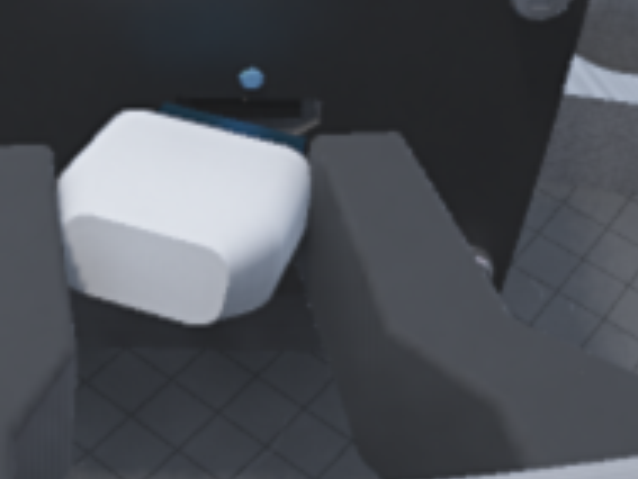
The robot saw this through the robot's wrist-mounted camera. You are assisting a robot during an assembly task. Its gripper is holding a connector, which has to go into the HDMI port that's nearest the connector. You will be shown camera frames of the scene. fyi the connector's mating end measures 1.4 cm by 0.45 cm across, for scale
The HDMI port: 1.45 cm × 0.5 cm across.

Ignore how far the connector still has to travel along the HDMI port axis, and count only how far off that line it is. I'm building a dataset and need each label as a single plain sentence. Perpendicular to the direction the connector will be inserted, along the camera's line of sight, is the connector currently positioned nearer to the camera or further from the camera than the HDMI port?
It is positioned nearer to the camera.

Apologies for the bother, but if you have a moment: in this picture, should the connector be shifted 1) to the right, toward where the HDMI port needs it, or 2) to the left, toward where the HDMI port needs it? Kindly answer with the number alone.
1

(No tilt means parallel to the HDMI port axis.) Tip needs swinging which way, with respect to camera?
Toward the camera.

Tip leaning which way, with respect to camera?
Away from the camera.

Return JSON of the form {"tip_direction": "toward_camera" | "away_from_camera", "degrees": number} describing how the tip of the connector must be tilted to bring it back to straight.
{"tip_direction": "toward_camera", "degrees": 23.1}

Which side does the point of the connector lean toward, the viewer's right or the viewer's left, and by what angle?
The viewer's right, 15.5°
